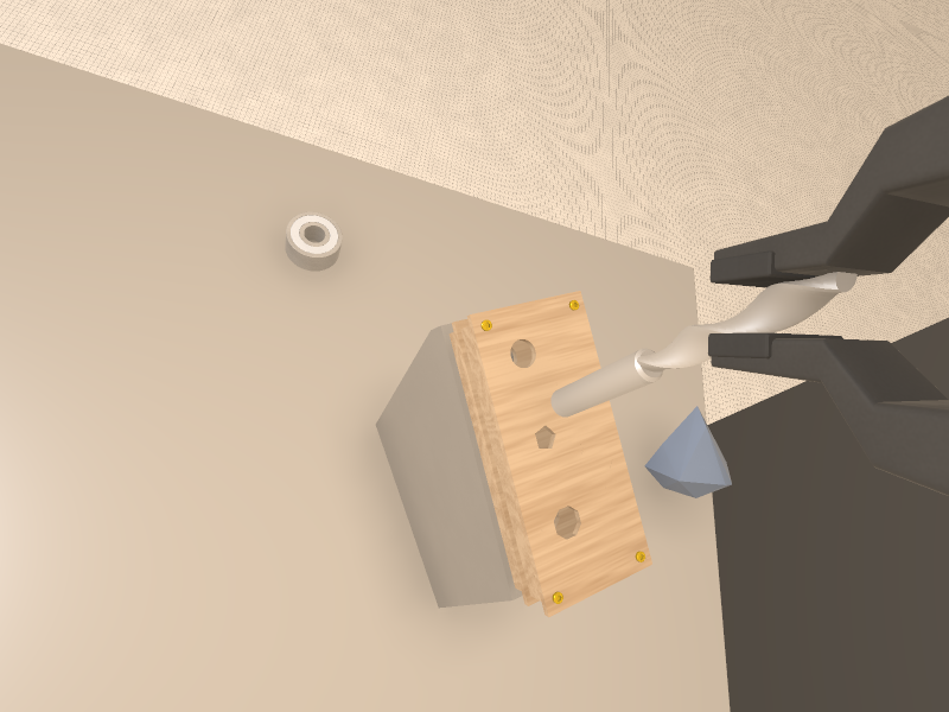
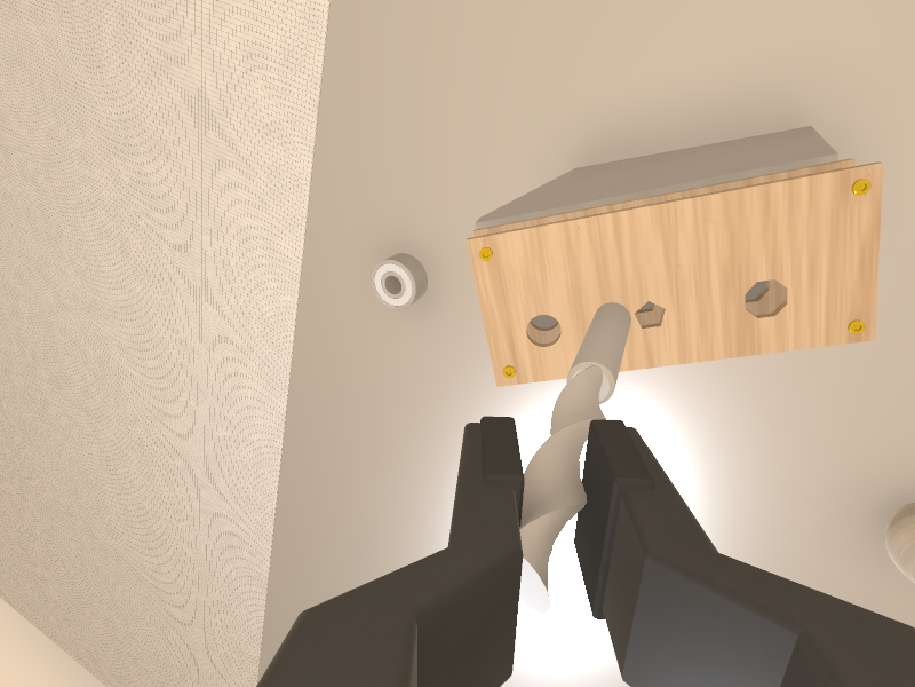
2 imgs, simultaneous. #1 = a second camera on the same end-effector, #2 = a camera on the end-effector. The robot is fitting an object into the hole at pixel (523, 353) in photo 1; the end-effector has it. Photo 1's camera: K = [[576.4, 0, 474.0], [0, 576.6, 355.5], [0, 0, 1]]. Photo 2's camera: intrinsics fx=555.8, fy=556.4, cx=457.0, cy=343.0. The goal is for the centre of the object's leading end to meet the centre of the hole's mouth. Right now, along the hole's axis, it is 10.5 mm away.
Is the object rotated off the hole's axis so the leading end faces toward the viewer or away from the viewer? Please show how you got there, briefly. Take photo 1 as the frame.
If it were straight, the object would be seen about 33° from end-on
It's seen about 36° from end-on
Its tail end leans 36 - 33 = 3° away from the viewer, so its leading end points toward the viewer
So: Toward

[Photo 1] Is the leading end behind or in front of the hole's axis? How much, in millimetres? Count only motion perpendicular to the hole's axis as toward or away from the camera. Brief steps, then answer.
Photo 1: leading end at [561, 403], hole at [523, 353]
Photo 2: leading end at [612, 318], hole at [543, 331]
Let g be the gap along the axis, d the offset away from photo 1's camera, and s the offset downward in photo 1
s ≈ 21.6 mm
In photo 1 it looks 9.5 mm out along the axis: 0.51 g + 0.86 d - 0.08 s = 9.5
In photo 2 it looks -4.8 mm out along the axis: 0.35 g - 0.93 d - 0.09 s = -4.8
Solving: g = 10.3 mm, d = 6.9 mm
So: Behind, 6.9 mm

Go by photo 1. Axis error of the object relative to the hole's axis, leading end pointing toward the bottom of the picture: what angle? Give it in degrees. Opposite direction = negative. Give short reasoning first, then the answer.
Leading end at [561, 403]
50 mm back along its center line: [649, 364]
If it were straight, that would be at [652, 396]
The difference has a component of 31.4 px toward the top of the picture
At about 3.28 px/mm, that's 31.4 / 3.28 = 9.6 mm
Its tail end leans asin(9.6 / 50) = 11° that way, so its leading end points toward the bottom of the picture
So: 11
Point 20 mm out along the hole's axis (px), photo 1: [550, 346]
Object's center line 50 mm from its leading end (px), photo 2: [590, 384]
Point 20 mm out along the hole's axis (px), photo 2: [542, 353]
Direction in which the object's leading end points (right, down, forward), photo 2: [0.35, -0.34, 0.87]
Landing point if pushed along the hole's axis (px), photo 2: [609, 308]
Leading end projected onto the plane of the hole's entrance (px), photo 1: [547, 404]

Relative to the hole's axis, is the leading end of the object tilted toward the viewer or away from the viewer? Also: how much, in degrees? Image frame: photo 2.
Away, 3 degrees
